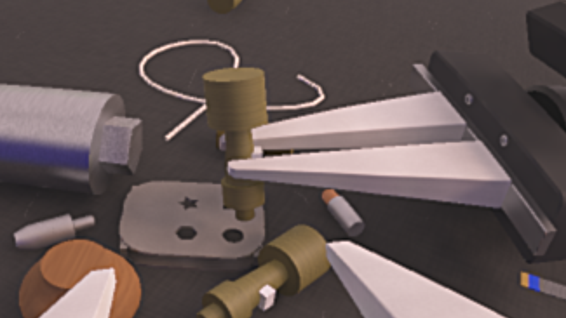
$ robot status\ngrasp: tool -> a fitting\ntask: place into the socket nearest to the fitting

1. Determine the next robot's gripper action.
Tilt the fitting's upper end 9° to the right and 14° nearer to the camera, pivoting on its leading end. Move the fitting 4 mm to the left and 2 mm further from the camera. Then guide it straight in.

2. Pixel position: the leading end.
(245, 217)

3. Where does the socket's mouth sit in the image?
(233, 235)

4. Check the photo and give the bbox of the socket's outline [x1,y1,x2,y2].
[223, 228, 243, 242]

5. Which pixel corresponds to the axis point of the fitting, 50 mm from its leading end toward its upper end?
(236, 106)

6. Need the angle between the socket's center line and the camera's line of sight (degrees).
48°

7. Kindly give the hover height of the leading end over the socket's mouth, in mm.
13 mm

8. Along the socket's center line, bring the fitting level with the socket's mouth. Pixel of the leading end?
(242, 238)

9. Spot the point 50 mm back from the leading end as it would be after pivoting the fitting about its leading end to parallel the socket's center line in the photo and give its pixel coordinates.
(255, 119)
